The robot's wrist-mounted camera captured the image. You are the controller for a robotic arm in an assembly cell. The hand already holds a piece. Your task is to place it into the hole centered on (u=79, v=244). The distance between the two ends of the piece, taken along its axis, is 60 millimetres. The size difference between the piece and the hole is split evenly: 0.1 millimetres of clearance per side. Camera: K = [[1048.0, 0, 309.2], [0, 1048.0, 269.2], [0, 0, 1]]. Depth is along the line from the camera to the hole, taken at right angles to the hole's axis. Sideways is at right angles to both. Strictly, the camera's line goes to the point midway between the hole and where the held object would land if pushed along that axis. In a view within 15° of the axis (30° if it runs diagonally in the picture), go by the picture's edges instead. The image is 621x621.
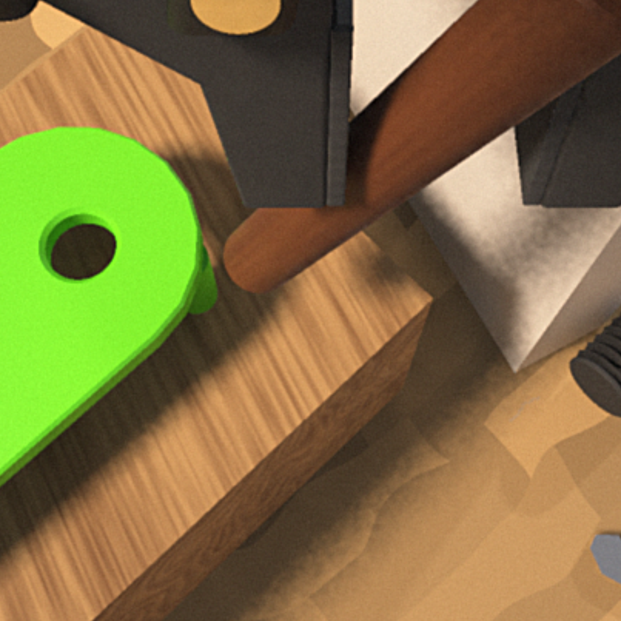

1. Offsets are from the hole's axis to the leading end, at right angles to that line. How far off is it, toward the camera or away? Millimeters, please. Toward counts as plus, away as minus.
+9.2 mm
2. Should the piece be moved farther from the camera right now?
Yes
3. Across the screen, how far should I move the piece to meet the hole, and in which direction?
16.8 mm to the left
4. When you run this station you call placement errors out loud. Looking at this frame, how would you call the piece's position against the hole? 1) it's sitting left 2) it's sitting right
2
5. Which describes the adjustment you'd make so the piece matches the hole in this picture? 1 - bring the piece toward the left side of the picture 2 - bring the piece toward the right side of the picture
1
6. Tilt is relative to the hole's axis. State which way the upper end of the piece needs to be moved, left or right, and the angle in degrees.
Left, 17 degrees
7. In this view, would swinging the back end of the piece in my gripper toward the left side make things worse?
No
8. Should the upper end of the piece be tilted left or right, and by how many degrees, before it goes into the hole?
Left, 17 degrees
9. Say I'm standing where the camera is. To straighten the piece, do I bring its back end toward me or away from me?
Away
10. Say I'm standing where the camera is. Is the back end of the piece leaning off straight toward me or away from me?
Toward
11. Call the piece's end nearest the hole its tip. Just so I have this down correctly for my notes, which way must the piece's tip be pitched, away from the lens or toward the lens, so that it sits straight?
Toward
